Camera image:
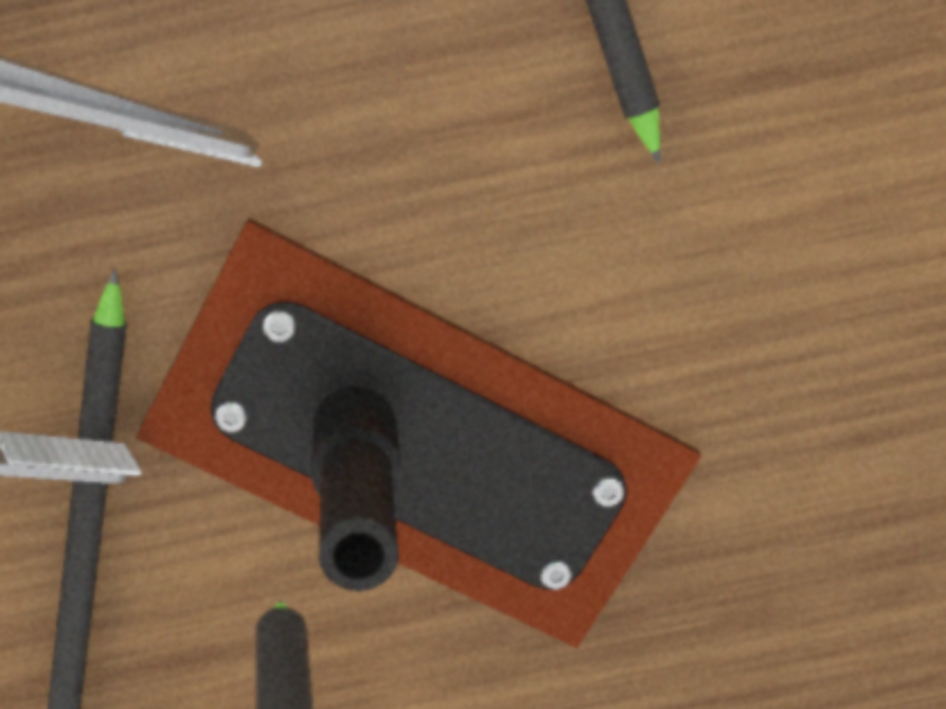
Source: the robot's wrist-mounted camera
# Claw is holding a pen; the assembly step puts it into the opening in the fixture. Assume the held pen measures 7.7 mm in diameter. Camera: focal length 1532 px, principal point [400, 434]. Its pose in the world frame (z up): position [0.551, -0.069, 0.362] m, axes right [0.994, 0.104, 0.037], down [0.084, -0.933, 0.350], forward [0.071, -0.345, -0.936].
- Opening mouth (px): [358, 556]
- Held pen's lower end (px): [280, 602]
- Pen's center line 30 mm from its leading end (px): [283, 682]
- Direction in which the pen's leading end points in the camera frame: [-0.09, -0.26, 0.96]
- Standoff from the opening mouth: 0.027 m
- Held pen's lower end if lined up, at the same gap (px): [360, 630]
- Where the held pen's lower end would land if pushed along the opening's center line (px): [285, 531]
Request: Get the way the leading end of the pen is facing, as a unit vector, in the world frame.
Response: [-0.04, -0.10, -0.99]
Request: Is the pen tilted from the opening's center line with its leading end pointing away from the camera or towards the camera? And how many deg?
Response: Away, 5°
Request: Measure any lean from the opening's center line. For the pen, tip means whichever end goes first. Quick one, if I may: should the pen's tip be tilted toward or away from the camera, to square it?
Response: Toward
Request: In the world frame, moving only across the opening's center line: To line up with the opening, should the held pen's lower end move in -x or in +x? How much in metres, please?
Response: +x, 0.013 m
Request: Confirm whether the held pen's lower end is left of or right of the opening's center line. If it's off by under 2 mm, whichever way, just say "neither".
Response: Left
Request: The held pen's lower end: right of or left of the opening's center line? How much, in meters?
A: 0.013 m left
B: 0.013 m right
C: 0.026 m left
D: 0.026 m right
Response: A
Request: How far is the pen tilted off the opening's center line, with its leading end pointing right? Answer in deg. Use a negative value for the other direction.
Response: -3
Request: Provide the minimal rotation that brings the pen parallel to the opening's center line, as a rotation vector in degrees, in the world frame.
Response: [6, -2, 0]
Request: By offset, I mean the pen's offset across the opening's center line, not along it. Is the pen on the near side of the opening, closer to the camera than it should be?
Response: Yes
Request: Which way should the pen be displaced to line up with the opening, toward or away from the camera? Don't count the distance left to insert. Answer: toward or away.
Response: away
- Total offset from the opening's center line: 0.013 m
